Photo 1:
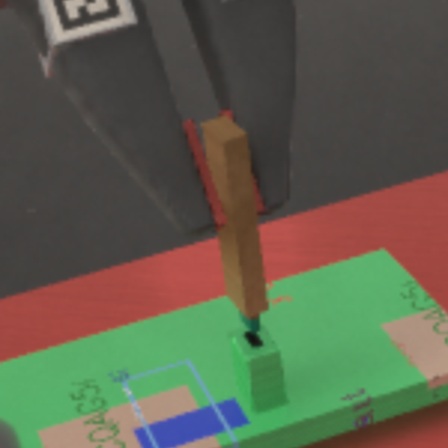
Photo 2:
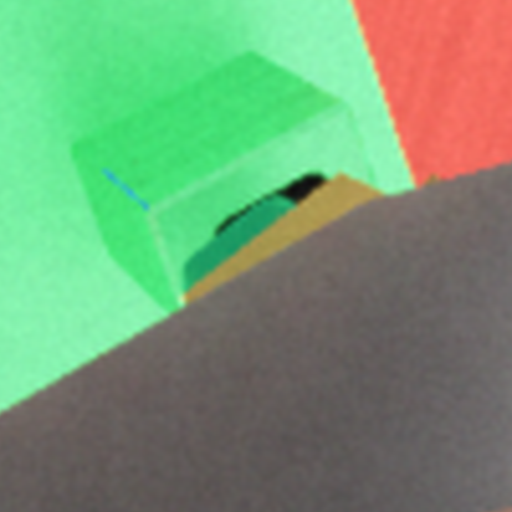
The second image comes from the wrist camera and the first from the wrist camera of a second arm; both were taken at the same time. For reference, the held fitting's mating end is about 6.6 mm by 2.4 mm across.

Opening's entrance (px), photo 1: (253, 339)
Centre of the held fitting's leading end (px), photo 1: (250, 324)
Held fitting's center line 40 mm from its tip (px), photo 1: (228, 160)
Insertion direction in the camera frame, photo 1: [0.15, 0.90, 0.40]
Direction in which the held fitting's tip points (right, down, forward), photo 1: [0.13, 0.87, 0.47]
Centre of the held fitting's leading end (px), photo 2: (235, 246)
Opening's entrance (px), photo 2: (274, 218)
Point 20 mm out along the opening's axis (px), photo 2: (444, 345)
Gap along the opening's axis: 2 mm
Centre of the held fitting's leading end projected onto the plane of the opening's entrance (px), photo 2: (222, 235)
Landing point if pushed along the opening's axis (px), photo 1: (251, 332)
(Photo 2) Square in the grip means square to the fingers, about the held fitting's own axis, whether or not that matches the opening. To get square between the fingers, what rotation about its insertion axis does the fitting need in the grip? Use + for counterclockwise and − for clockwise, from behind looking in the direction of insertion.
-6.0°
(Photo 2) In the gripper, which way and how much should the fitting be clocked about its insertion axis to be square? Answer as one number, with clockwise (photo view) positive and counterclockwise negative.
6.0°
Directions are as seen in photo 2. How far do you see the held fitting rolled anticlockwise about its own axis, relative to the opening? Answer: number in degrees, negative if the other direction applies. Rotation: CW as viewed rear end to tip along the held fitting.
7.0
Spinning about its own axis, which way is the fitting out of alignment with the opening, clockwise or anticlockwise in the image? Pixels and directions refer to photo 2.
It's out anticlockwise.
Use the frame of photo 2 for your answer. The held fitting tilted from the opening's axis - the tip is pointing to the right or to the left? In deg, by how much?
Left, 4.5°
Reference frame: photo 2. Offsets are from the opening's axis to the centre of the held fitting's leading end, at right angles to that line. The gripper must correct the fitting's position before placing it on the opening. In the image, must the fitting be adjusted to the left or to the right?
To the right
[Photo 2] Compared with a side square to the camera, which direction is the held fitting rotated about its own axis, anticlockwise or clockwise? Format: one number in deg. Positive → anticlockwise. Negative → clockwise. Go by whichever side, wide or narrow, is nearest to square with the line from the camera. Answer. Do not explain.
-26.3
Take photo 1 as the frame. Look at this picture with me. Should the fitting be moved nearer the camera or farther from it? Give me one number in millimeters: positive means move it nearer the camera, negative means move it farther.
+3 mm
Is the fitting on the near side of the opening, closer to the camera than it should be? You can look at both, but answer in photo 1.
No
